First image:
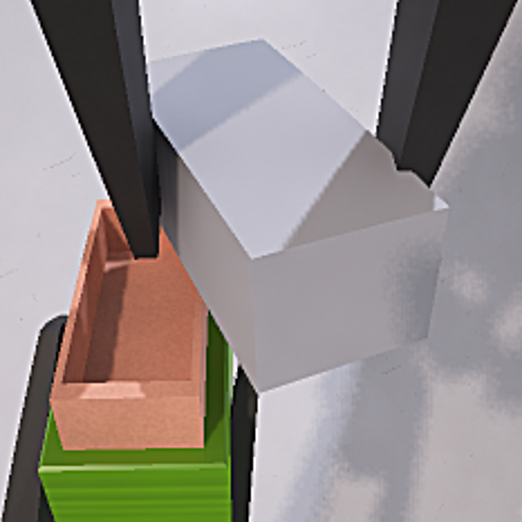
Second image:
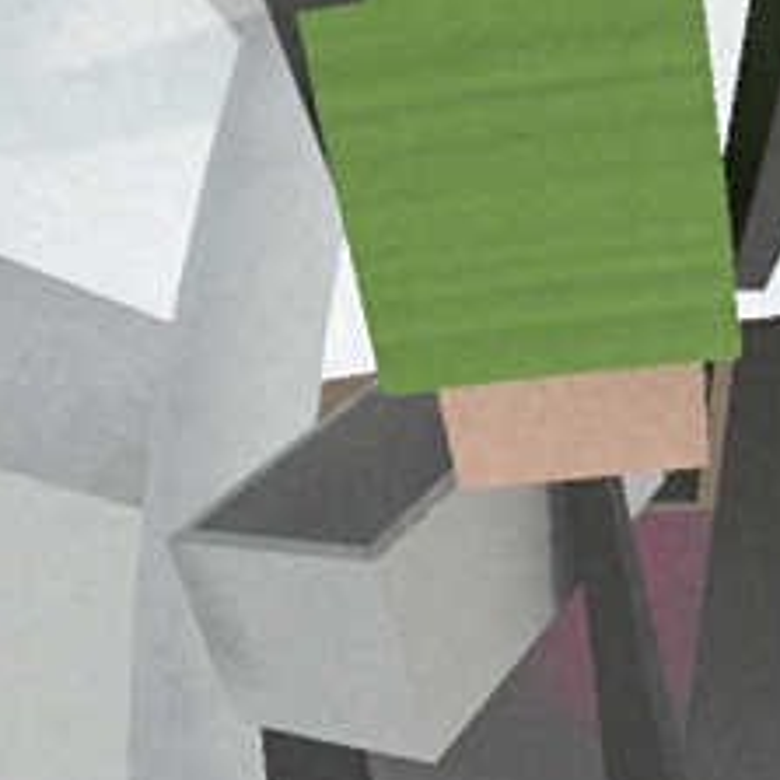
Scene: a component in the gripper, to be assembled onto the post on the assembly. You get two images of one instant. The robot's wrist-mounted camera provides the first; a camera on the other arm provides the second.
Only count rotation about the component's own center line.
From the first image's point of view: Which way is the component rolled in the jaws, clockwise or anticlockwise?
anticlockwise

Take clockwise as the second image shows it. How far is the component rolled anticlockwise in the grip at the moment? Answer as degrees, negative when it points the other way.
-22

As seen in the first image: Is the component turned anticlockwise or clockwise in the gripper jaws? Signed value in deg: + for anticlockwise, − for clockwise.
+22
